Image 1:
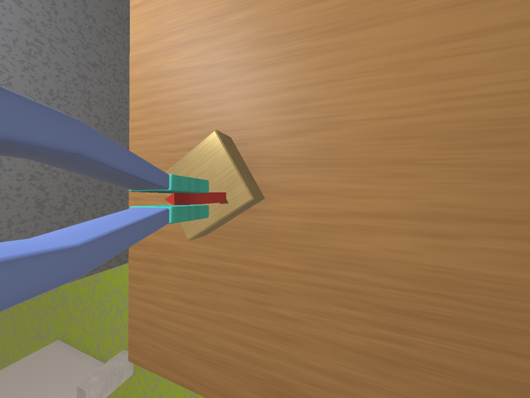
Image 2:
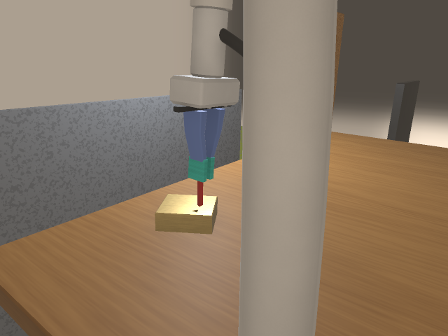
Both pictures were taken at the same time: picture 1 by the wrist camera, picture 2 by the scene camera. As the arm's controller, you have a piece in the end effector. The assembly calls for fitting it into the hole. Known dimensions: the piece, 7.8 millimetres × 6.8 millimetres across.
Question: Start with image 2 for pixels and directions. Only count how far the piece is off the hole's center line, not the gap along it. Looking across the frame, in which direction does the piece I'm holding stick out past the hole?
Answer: To the right.

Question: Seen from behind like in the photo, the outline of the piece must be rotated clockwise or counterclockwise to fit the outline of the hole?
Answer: counterclockwise

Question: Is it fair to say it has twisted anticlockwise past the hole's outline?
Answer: No

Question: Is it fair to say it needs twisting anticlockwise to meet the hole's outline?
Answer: Yes
